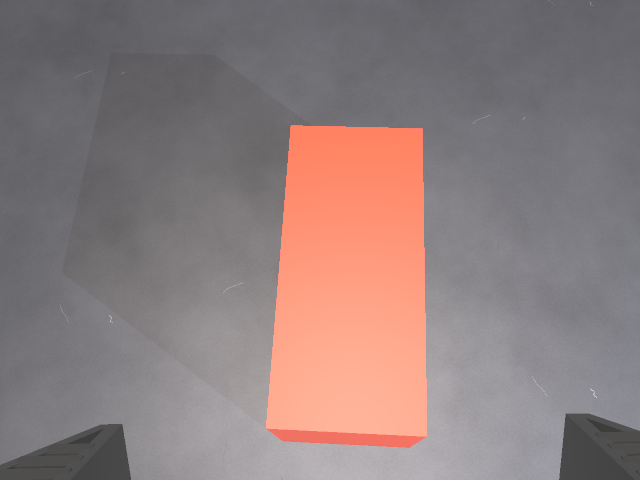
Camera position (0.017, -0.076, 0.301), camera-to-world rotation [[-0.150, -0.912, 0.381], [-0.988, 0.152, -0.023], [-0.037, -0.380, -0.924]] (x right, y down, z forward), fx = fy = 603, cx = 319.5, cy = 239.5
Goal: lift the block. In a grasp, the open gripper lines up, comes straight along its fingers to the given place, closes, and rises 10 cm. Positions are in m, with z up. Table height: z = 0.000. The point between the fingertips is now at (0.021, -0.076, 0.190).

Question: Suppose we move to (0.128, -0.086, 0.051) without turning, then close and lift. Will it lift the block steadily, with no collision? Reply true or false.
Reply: false

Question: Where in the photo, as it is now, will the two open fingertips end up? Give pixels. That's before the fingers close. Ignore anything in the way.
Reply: (243, 225) and (408, 220)
